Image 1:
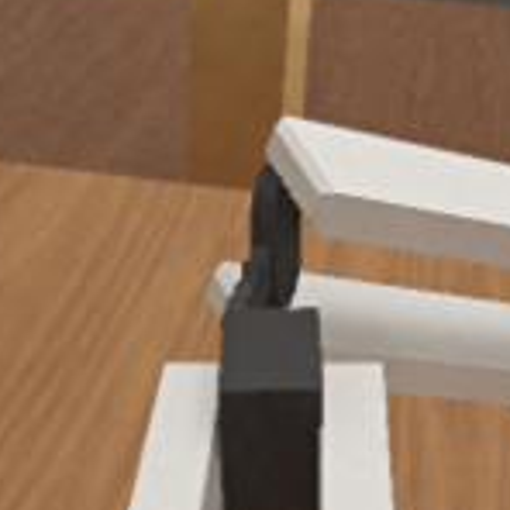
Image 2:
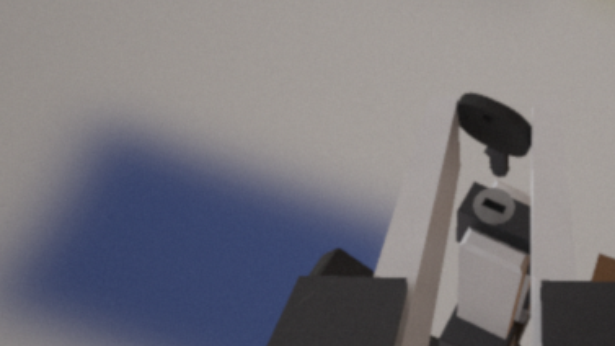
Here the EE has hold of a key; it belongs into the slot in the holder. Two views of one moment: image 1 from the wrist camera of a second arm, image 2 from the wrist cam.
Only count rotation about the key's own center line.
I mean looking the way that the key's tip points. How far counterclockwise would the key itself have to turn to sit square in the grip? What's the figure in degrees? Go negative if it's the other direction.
26
